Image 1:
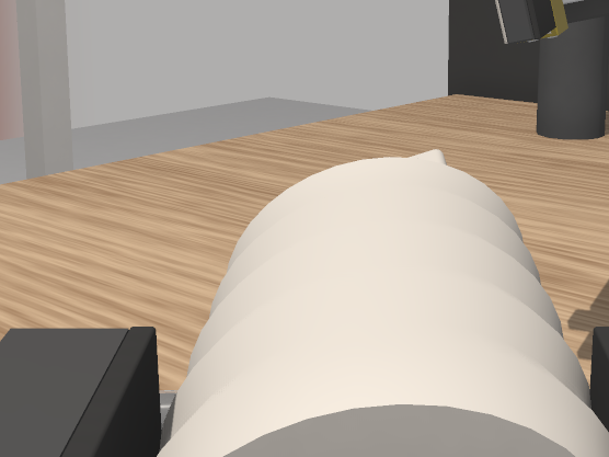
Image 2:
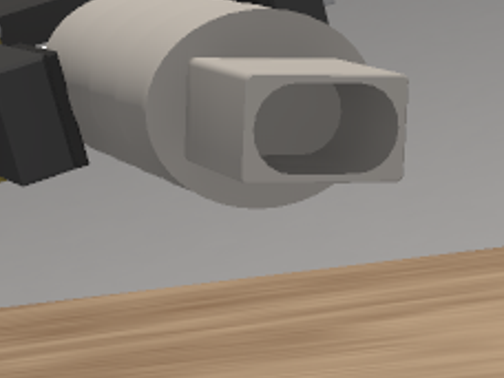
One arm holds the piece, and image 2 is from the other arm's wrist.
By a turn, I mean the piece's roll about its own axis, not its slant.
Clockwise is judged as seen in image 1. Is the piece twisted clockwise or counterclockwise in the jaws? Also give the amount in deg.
Counterclockwise, 18 degrees
